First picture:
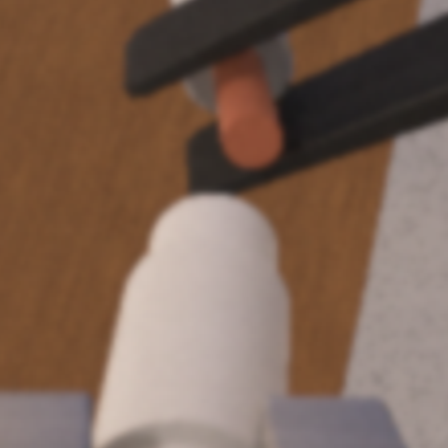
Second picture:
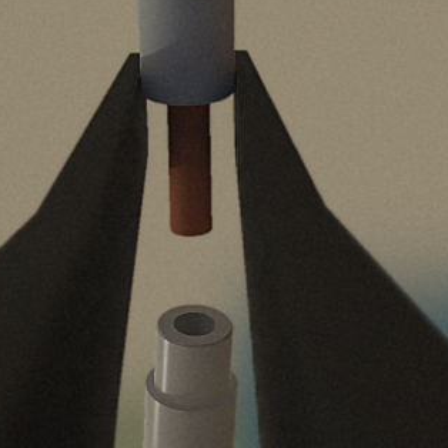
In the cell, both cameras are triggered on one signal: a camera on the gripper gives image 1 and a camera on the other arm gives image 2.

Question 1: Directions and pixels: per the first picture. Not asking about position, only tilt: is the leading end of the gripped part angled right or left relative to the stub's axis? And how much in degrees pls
right, 7 deg
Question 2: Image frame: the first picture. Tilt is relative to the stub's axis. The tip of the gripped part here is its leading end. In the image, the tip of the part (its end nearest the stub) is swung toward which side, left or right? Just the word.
right
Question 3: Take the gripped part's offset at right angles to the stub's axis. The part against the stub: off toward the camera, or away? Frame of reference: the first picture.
away
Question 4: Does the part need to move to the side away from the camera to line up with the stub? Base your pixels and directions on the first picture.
No
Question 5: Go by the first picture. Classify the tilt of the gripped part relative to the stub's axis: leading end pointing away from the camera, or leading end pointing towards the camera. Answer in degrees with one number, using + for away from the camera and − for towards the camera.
1
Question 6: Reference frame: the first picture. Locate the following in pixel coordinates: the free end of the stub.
[252, 141]
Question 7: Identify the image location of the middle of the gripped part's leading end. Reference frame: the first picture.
[214, 249]
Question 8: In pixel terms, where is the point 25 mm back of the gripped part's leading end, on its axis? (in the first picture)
[192, 414]
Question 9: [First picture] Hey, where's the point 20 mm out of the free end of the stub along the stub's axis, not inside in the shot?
[272, 240]
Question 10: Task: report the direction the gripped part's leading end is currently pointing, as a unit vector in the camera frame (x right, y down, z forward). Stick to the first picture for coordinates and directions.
[0.14, -0.65, 0.75]
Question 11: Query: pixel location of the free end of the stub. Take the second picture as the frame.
[191, 228]
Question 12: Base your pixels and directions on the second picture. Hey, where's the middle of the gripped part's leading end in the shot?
[194, 323]
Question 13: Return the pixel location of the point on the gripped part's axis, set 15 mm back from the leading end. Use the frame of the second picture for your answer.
[190, 410]
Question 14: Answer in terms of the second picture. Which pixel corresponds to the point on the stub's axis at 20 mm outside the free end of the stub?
[194, 362]
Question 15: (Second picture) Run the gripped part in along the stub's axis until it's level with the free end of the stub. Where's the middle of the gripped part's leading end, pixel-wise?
[192, 214]
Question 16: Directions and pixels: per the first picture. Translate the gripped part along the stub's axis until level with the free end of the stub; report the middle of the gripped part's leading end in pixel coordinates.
[203, 165]
